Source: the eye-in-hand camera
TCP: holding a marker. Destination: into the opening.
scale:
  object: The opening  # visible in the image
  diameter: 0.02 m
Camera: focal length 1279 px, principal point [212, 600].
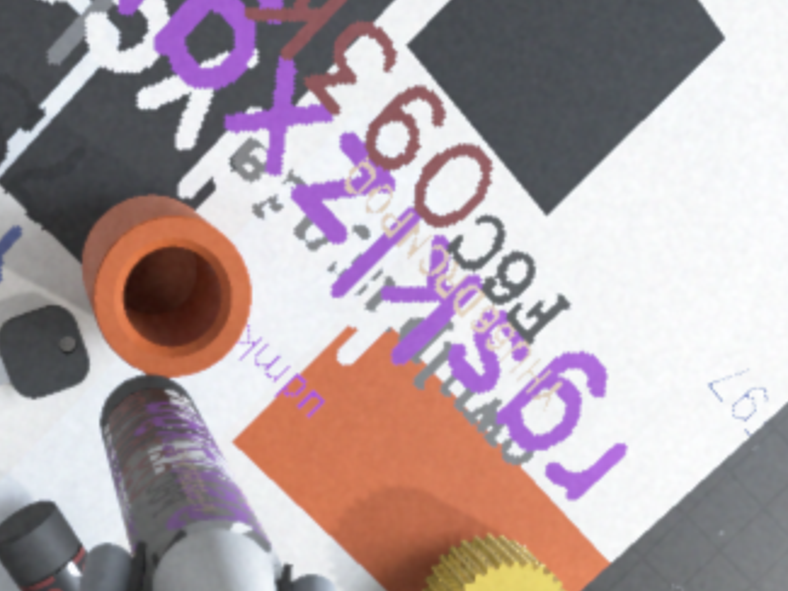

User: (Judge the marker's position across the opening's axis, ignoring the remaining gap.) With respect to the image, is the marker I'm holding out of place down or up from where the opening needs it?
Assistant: down

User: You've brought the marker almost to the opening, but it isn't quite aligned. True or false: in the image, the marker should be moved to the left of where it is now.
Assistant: False

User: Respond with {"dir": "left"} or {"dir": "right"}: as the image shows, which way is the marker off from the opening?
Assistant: {"dir": "left"}

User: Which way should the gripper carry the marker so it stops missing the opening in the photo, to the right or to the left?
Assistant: It should carry it to the right.
